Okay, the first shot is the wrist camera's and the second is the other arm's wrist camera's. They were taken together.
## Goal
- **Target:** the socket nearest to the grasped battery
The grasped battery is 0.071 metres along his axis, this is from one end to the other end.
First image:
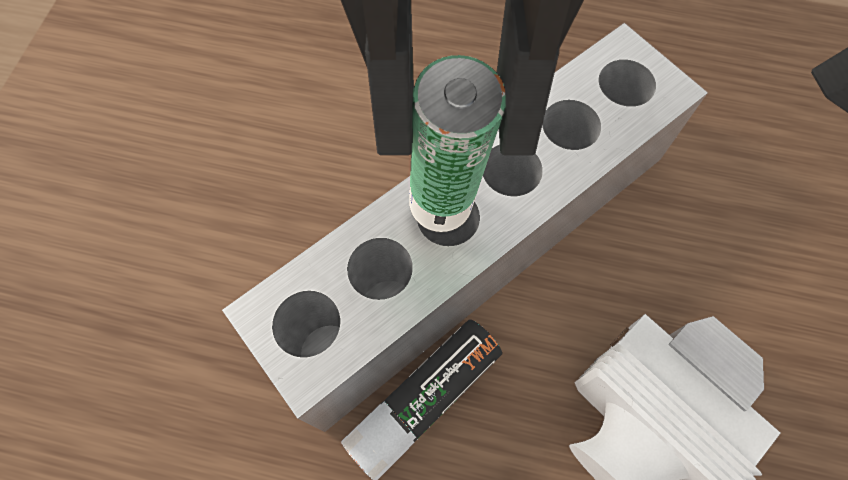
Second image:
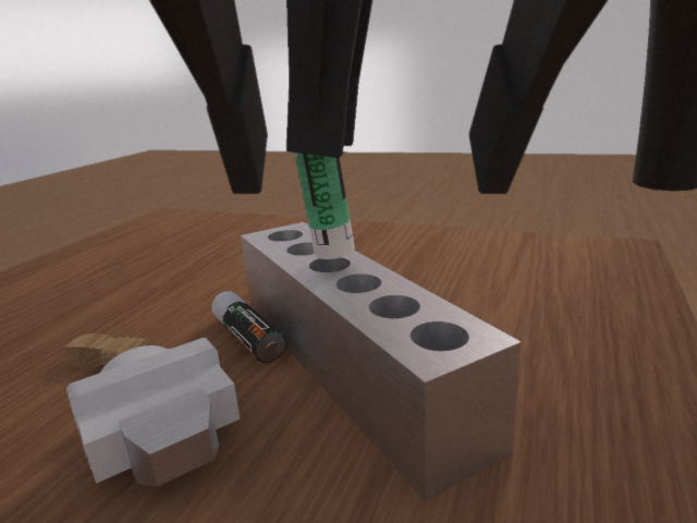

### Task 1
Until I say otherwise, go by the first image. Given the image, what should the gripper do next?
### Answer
Tilt the grasped battery's tail end 2.8 deg left and 5.3 deg farther from the camera, pivoting on its tip. Shift the grasped battery 3 mm right and 2 mm closer to the camera. Then push it straight in.
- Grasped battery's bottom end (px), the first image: x=440, y=202
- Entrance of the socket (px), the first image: x=448, y=216
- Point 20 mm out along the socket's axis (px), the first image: x=450, y=190
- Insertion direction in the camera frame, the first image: [0.00, 0.39, 0.92]
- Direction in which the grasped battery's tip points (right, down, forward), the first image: [-0.04, 0.30, 0.95]
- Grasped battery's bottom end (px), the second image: x=334, y=251
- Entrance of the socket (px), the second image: x=329, y=264
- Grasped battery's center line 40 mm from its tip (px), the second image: x=320, y=176
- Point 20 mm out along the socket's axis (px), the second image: x=326, y=227
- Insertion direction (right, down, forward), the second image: [0.06, 0.93, 0.35]
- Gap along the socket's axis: 6 mm
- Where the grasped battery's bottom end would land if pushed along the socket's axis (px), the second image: x=335, y=262
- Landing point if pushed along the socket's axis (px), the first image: x=440, y=209
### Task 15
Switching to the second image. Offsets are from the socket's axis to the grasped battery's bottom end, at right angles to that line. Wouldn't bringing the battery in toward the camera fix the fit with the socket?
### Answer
Yes
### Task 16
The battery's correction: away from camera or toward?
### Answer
Toward the camera.
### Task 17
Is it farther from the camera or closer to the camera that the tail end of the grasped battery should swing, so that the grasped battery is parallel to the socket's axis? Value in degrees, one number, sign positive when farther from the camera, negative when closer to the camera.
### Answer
+1.2
